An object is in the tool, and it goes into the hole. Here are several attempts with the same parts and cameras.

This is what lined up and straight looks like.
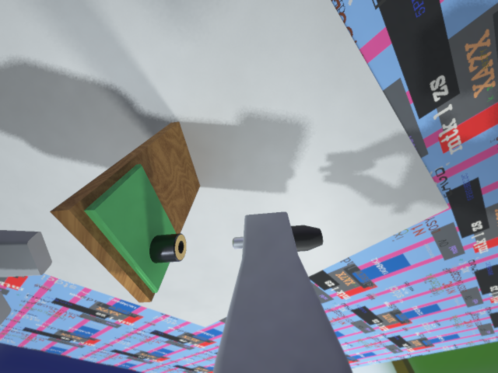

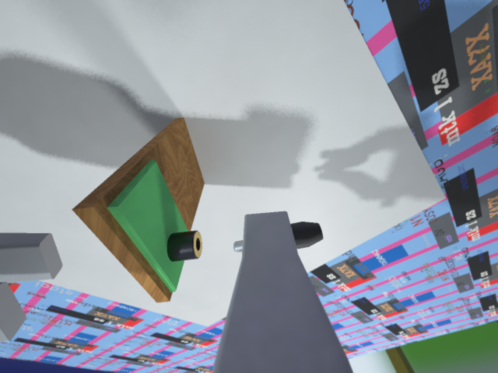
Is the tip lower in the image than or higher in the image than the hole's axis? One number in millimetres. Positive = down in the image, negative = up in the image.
3
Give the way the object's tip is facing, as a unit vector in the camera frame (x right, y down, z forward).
[-0.97, 0.21, 0.10]

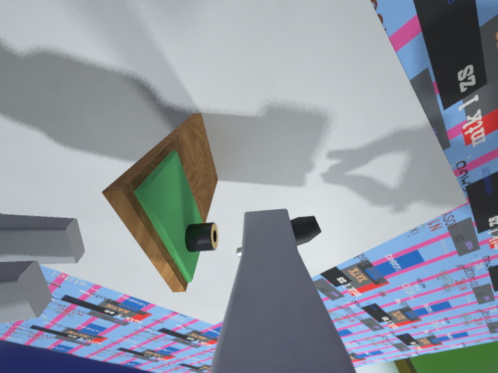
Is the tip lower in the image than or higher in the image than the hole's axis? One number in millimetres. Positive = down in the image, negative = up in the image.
9
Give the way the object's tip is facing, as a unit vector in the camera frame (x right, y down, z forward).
[-0.89, 0.41, 0.23]

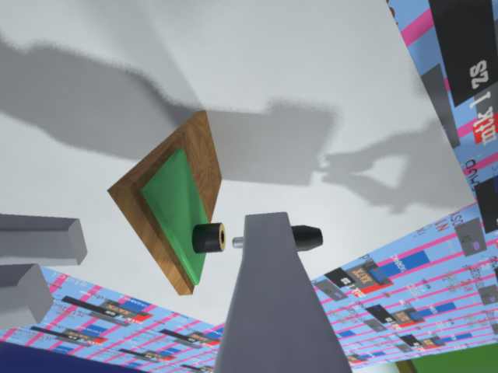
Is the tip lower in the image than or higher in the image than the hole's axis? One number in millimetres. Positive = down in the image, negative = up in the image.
3
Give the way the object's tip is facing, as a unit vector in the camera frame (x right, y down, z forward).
[-0.99, 0.09, 0.06]

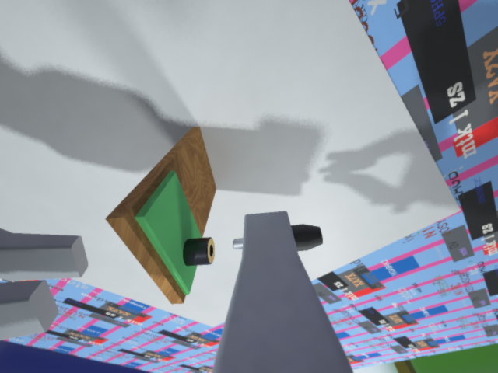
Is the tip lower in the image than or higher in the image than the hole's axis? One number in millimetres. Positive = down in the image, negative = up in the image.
-2
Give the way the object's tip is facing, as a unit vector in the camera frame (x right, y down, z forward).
[-0.98, 0.15, 0.16]

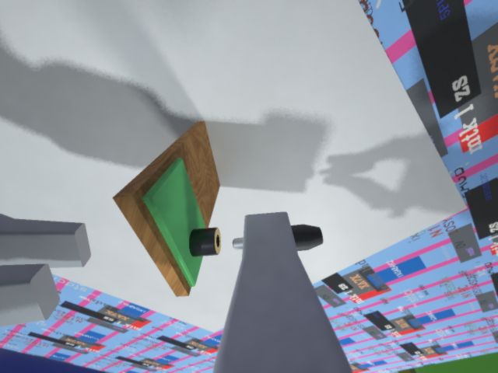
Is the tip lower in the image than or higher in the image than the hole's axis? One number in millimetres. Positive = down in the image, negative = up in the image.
2
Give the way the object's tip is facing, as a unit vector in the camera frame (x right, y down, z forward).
[-0.99, 0.12, 0.09]

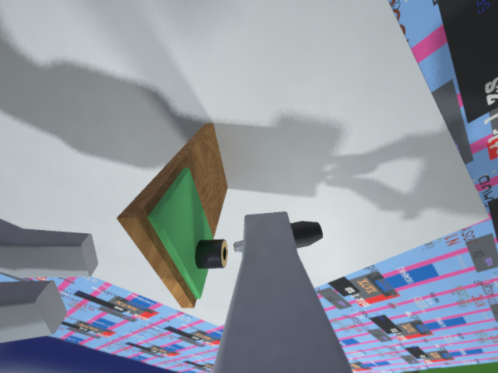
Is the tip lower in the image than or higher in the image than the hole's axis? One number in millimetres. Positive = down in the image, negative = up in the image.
-2
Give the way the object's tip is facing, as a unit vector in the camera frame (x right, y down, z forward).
[-0.98, 0.21, 0.02]

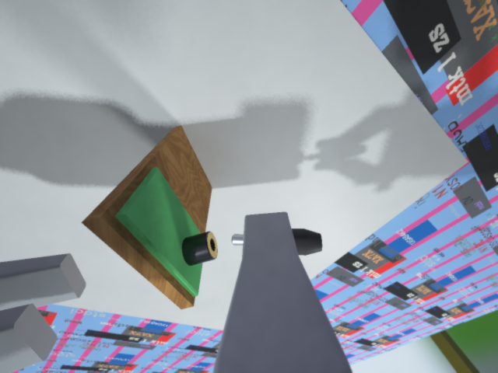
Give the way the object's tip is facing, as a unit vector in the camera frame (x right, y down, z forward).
[-0.98, 0.02, 0.19]
